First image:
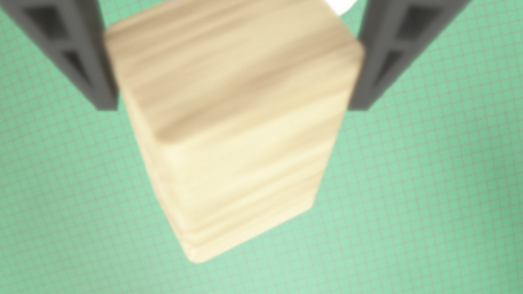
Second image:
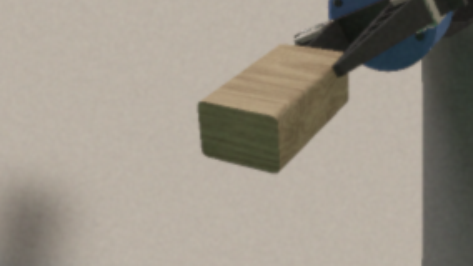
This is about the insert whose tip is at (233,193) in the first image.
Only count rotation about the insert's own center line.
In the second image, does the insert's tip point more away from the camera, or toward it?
toward
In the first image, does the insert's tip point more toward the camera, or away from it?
away
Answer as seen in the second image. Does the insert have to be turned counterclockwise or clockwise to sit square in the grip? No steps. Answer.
counterclockwise
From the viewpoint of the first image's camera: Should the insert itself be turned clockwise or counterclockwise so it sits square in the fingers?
clockwise
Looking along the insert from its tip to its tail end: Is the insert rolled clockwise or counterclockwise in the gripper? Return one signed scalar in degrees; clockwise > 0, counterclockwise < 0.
+27.4
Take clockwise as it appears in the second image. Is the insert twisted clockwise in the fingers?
yes
